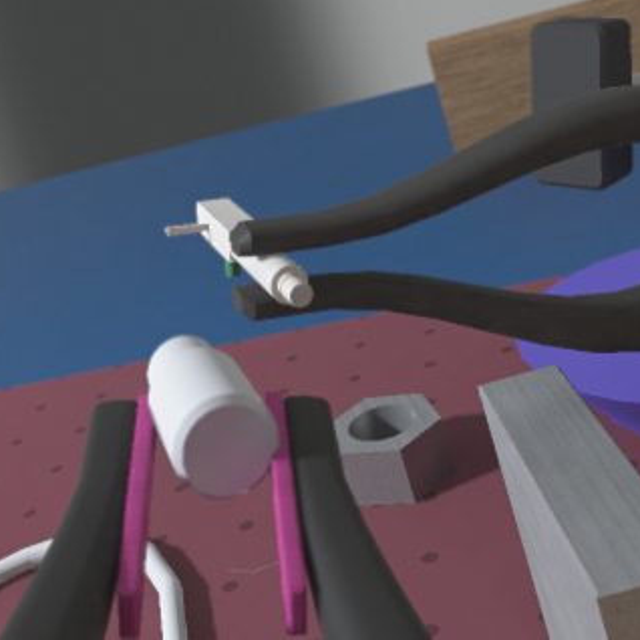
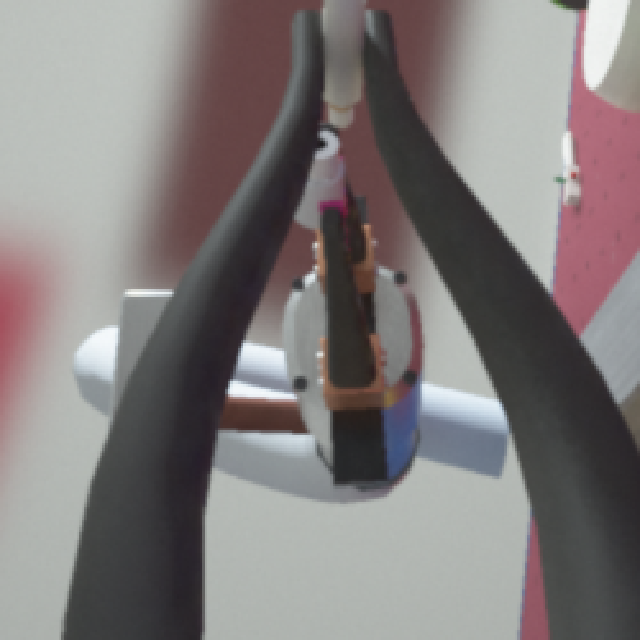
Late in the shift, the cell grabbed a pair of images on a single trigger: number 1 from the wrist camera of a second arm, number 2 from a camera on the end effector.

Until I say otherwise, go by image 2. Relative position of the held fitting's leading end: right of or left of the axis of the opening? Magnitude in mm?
4.9 mm right

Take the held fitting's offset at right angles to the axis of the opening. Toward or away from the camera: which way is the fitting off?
Toward the camera

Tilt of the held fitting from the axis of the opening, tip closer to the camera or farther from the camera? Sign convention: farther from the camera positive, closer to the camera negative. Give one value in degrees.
-1
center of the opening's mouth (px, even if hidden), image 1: [183, 371]
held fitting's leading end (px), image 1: [301, 295]
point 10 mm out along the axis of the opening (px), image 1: [169, 344]
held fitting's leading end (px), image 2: [340, 120]
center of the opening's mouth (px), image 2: [317, 144]
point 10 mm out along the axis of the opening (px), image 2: [317, 112]
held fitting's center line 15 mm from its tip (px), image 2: [342, 56]
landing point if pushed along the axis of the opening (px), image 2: [338, 237]
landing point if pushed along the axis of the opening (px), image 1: [374, 370]
